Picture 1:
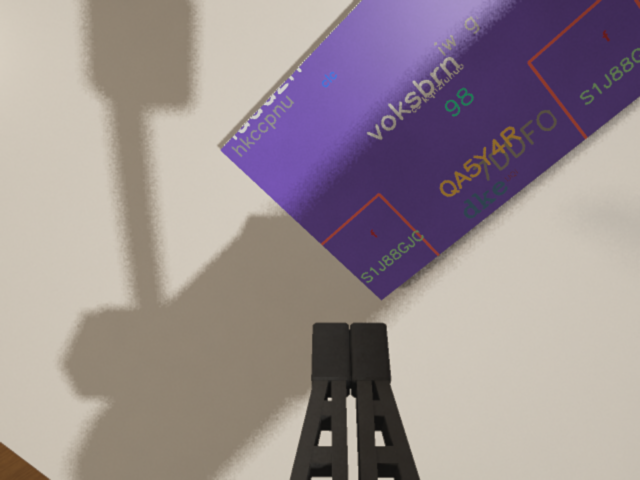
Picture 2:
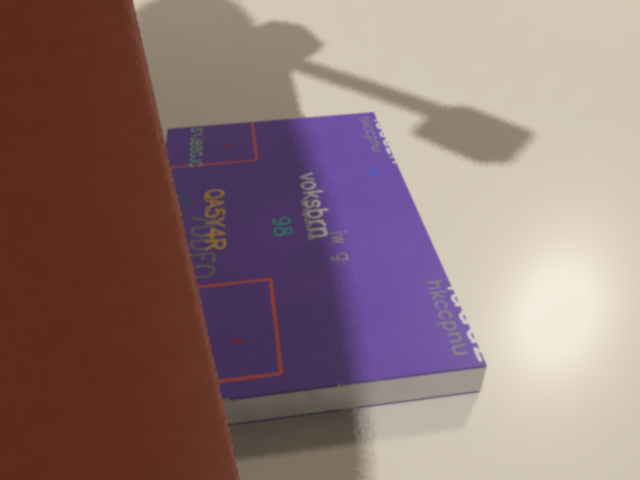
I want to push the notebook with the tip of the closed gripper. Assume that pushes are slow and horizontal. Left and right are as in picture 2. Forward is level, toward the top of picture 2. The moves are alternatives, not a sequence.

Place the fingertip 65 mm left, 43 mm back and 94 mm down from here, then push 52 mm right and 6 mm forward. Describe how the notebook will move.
It slides, and turns clockwise by about 15° (seen from above).

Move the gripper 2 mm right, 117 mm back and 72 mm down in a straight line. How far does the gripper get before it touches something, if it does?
All the way

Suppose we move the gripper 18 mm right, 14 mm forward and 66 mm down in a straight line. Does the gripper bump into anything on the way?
No.

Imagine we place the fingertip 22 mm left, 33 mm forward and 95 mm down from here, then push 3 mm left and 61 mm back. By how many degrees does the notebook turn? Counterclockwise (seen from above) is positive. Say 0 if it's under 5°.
18

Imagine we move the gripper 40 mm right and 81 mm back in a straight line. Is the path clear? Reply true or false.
true

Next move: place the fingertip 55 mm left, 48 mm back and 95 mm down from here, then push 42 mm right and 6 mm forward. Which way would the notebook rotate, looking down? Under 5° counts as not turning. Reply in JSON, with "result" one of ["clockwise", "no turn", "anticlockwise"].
{"result": "clockwise"}

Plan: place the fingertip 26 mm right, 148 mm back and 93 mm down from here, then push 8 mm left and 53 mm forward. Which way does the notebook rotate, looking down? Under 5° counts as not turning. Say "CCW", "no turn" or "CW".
no turn

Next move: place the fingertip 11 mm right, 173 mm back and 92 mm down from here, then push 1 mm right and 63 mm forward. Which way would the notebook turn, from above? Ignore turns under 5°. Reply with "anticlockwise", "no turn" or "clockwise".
no turn

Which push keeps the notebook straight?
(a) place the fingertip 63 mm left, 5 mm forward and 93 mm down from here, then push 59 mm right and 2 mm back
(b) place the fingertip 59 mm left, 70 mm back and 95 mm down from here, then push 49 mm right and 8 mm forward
(b)

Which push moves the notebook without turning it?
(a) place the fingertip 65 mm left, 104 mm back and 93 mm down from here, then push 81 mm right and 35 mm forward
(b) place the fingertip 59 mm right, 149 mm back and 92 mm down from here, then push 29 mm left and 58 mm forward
(b)

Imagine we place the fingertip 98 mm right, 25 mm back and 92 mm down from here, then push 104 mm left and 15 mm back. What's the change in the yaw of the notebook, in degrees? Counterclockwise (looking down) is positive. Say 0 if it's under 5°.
32

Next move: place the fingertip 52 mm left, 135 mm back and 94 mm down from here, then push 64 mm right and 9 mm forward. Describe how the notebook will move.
It slides, and turns counterclockwise by about 20° (seen from above).
